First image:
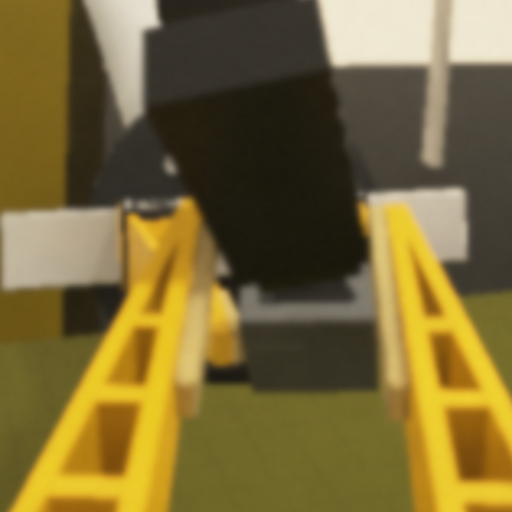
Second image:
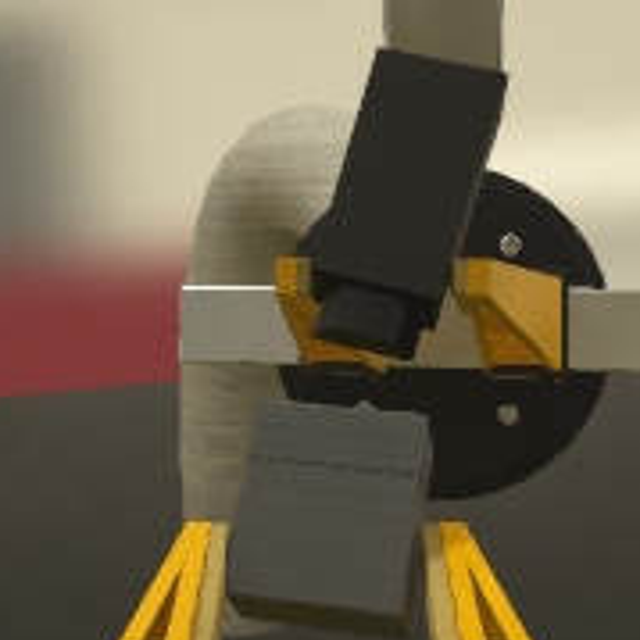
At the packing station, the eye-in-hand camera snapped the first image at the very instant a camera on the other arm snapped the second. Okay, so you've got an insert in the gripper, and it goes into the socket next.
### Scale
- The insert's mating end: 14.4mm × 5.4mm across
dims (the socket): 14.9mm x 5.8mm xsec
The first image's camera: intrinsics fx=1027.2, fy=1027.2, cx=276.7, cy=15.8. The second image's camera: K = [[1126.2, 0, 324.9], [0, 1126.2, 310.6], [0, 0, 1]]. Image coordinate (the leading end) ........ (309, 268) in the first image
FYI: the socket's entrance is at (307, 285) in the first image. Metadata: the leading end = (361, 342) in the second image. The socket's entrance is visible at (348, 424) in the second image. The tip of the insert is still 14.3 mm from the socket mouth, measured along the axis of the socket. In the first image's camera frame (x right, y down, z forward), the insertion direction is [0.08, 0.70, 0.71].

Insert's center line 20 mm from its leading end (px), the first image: (279, 183)
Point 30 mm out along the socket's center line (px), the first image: (293, 165)
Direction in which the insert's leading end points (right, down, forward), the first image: [0.20, 0.69, 0.69]
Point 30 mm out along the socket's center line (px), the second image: (381, 221)
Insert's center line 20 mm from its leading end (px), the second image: (399, 219)
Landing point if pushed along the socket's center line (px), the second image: (345, 440)
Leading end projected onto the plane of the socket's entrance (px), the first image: (314, 320)
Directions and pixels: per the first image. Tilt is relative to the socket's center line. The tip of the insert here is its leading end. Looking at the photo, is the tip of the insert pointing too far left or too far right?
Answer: It's pointing too far right.
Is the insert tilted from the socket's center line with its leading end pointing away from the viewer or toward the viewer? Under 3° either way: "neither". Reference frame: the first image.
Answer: neither
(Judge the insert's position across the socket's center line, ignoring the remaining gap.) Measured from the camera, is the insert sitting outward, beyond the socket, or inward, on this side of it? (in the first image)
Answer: Inward
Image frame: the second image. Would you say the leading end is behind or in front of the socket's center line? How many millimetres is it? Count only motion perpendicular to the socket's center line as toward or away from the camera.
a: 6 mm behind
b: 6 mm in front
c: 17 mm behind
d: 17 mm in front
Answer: a
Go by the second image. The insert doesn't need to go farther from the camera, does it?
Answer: No, it doesn't.
